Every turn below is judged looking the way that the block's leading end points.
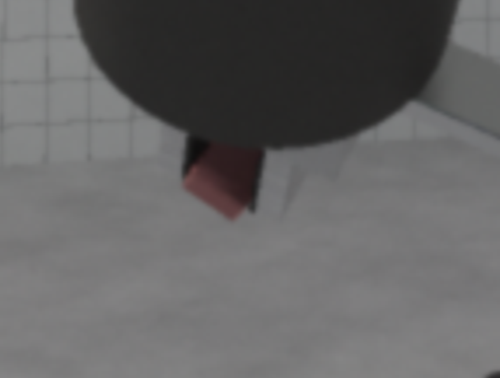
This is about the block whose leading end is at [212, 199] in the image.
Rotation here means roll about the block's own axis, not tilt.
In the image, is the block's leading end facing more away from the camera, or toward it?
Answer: Toward
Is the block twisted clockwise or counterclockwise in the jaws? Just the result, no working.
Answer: Counterclockwise
